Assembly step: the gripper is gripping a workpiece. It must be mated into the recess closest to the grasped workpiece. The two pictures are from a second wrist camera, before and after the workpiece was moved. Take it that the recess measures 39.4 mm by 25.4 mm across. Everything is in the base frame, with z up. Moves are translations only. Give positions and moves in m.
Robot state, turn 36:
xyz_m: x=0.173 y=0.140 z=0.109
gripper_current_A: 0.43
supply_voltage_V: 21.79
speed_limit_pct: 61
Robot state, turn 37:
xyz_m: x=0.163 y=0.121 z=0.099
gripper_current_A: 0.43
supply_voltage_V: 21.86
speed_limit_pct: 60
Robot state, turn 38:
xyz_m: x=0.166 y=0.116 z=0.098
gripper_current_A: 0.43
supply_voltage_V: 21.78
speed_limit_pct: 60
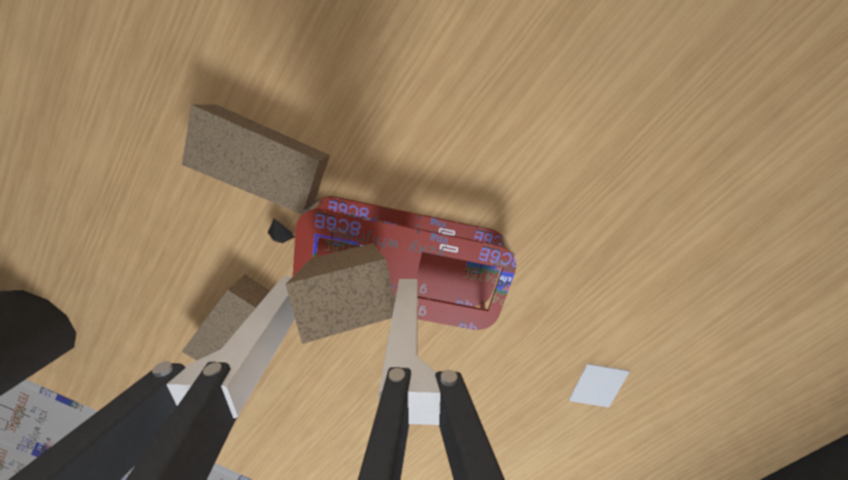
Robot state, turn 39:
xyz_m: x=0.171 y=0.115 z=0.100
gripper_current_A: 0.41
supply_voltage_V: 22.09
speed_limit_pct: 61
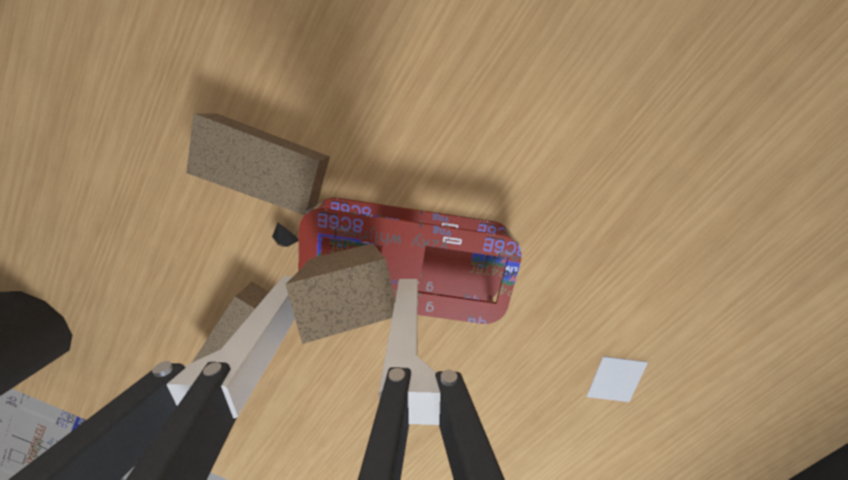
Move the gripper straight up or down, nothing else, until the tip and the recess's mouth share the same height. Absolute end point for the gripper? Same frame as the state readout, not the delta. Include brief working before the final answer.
Now at x=0.171 y=0.115 z=0.100
Move by x=0.000 y=0.000 z=-0.017
x: 0.171 + 0.000 = 0.171
y: 0.115 + 0.000 = 0.115
z: 0.100 - 0.017 = 0.083
Answer: x=0.171 y=0.115 z=0.083
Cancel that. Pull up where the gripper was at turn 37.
x=0.163 y=0.121 z=0.099
